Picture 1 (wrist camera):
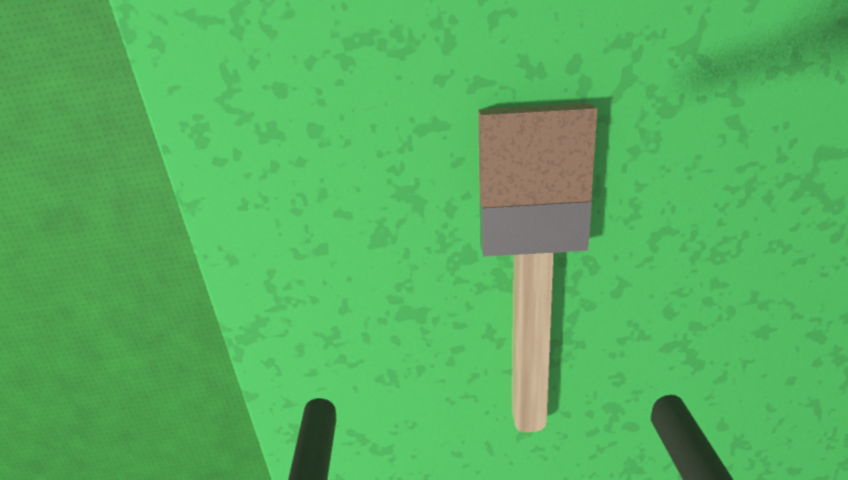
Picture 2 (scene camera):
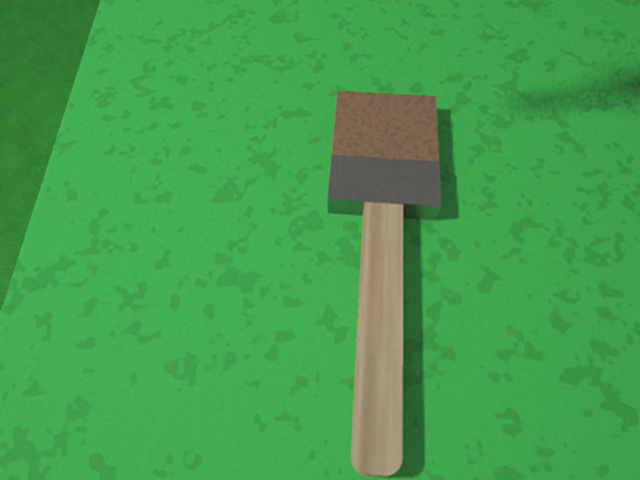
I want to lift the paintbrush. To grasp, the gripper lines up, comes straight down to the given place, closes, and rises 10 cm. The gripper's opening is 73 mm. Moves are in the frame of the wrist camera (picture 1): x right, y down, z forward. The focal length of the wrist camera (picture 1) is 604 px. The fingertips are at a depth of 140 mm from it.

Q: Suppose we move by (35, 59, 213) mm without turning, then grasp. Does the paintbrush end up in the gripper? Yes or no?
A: Yes
